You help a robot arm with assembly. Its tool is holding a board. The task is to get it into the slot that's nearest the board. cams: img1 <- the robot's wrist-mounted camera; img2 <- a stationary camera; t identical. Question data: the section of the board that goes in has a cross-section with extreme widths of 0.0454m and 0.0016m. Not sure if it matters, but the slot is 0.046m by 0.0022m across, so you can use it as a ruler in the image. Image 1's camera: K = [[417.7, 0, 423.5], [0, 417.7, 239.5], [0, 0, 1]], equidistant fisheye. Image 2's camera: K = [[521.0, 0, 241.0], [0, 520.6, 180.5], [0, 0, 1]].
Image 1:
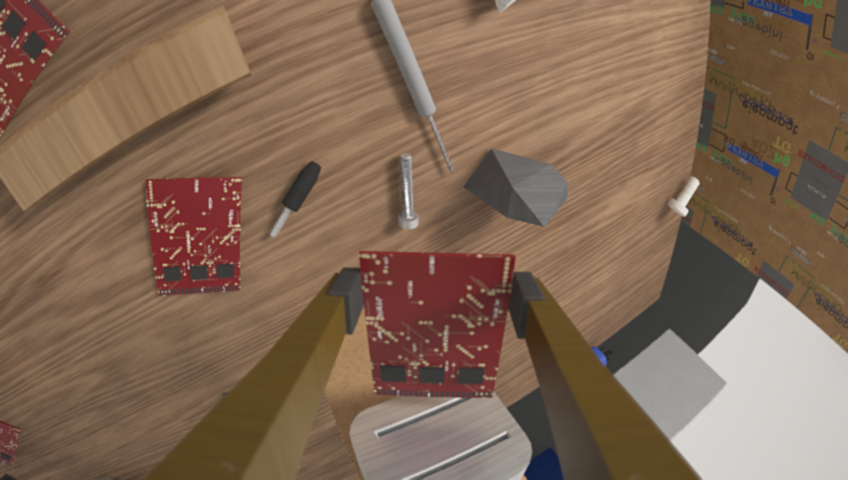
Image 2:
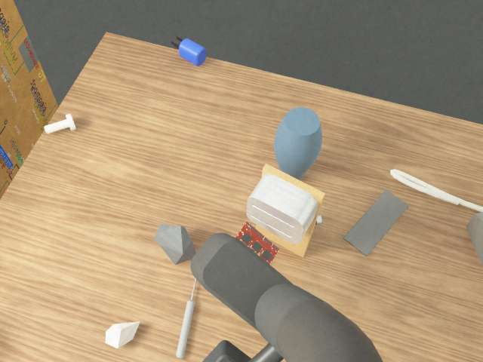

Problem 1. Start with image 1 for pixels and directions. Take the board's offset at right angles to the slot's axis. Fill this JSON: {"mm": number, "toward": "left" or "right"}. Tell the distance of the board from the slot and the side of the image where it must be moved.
{"mm": 1.4, "toward": "left"}

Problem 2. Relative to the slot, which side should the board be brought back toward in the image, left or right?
Left

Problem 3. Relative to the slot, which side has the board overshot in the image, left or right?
Right

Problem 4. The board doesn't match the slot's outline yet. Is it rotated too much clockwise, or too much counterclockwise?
It's rotated too much clockwise.

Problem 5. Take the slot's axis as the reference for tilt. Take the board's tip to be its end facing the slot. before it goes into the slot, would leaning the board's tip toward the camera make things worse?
yes

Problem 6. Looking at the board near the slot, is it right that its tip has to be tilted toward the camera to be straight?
No

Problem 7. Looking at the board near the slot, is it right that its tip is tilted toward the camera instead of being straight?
Yes
